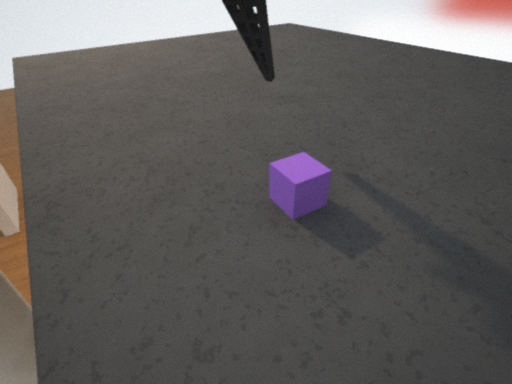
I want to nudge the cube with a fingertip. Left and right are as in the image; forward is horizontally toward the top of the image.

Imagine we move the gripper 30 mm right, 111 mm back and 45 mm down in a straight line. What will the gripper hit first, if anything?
The cube
